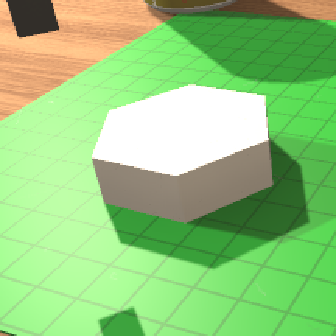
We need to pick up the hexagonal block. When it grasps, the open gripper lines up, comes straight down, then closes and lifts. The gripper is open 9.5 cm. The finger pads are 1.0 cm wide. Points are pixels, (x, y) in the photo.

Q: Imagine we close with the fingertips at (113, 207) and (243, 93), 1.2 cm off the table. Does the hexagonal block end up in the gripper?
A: Yes.
